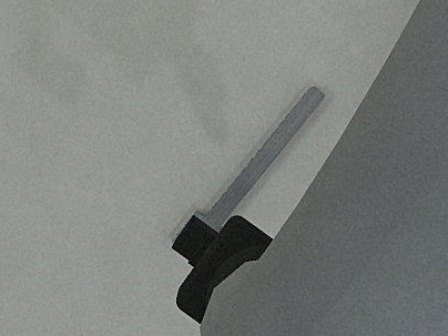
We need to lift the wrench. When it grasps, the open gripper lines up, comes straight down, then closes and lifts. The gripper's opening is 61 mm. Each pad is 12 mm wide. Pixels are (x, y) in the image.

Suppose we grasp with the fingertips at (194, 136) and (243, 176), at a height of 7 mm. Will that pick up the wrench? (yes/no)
no
